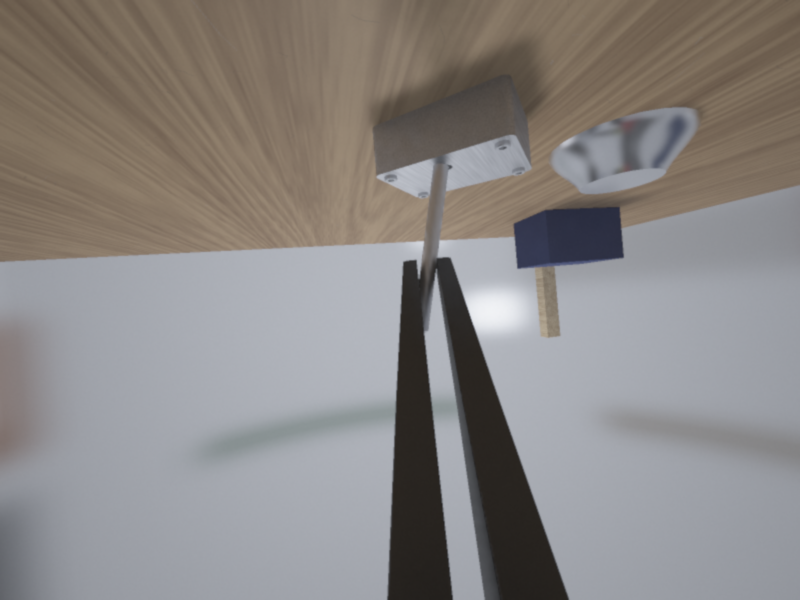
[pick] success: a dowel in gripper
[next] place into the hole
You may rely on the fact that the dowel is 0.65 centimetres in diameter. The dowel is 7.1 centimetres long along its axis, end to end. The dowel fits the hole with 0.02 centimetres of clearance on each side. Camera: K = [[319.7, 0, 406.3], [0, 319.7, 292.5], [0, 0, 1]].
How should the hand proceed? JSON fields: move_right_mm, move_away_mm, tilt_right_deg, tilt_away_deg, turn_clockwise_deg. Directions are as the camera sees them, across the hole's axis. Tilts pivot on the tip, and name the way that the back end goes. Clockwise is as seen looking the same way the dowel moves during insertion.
{"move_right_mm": 1.3, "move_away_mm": 6.1, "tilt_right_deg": 12, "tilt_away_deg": 2, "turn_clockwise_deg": 0}
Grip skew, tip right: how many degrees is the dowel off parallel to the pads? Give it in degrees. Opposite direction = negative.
12
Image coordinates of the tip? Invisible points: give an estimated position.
(441, 164)
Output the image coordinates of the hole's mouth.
(444, 167)
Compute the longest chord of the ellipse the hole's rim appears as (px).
16 px
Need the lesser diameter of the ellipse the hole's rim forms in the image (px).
6 px
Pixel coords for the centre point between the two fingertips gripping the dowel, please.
(426, 266)
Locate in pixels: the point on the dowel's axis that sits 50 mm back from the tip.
(426, 282)
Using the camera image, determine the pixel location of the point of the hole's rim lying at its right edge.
(452, 166)
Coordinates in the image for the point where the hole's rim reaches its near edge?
(444, 164)
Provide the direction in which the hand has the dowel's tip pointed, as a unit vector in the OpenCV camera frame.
[0.12, -0.99, 0.01]
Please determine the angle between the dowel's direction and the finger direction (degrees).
43°
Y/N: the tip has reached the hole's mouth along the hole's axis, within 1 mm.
Yes
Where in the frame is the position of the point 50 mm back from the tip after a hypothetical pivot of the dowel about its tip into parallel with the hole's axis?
(451, 283)
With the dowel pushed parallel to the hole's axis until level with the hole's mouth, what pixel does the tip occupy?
(441, 162)
